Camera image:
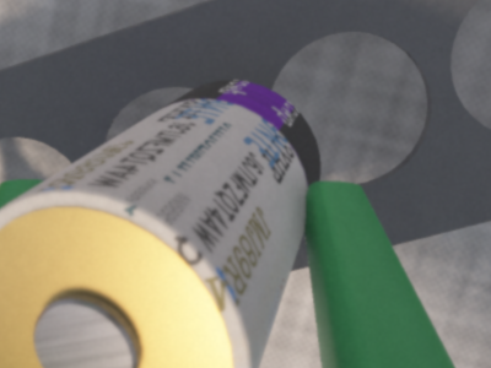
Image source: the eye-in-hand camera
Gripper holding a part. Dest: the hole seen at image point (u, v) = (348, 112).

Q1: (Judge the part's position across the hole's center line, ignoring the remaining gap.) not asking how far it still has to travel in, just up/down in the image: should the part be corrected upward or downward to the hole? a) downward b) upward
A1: b

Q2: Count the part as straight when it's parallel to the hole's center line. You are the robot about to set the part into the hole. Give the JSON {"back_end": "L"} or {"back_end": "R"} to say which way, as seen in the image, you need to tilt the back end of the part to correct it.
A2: {"back_end": "R"}

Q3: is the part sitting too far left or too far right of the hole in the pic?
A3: too far left

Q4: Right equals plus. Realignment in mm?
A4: 19.5 mm

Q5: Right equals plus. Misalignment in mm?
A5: -19.5 mm

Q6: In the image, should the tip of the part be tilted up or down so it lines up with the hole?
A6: down

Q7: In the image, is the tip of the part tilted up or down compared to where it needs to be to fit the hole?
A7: up
